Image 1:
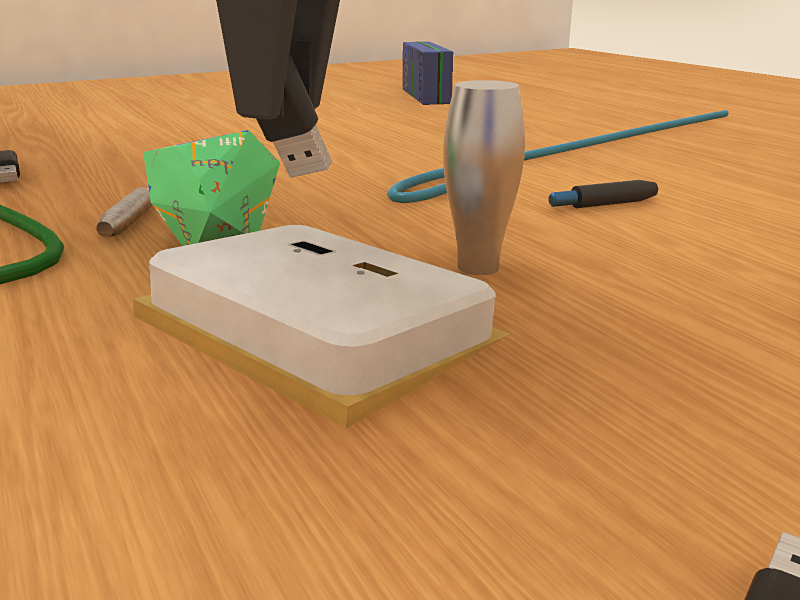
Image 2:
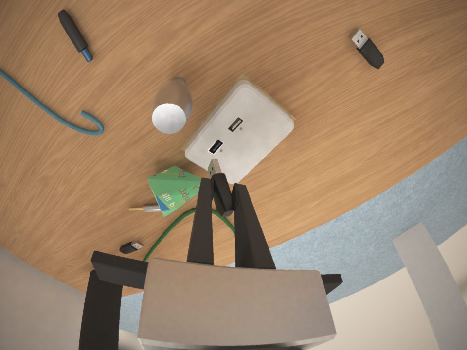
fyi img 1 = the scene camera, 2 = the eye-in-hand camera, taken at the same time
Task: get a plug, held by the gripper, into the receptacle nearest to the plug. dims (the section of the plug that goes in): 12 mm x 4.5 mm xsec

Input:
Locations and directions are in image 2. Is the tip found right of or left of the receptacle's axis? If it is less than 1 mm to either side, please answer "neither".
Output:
Left
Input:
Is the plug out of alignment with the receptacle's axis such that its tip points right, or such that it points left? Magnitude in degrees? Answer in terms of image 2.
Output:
16° left
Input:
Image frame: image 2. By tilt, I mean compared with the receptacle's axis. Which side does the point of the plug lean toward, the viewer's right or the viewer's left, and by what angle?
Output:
The viewer's left, 16°
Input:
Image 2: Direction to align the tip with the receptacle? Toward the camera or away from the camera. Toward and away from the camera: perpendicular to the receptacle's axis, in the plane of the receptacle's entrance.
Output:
Toward
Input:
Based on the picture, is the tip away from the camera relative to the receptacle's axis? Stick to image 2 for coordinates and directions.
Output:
Yes
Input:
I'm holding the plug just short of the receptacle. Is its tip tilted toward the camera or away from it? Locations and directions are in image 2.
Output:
Toward the camera.
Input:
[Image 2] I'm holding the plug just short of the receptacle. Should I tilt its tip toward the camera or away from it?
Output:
Away from the camera.
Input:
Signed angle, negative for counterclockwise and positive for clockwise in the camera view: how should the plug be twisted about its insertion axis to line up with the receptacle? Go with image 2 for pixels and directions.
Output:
24°
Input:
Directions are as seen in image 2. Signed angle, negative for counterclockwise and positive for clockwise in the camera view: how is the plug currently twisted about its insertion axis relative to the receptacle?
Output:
-24°
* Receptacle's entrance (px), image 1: (311, 247)
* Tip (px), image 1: (311, 170)
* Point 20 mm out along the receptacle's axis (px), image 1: (313, 176)
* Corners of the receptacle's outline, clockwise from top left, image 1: (289, 244), (303, 241), (334, 251), (320, 254)
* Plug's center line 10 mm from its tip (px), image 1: (296, 137)
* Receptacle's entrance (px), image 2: (215, 146)
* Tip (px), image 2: (212, 163)
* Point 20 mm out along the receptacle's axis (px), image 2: (215, 161)
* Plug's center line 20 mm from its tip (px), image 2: (219, 188)
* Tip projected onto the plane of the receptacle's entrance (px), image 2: (212, 147)
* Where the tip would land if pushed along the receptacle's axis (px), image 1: (309, 245)
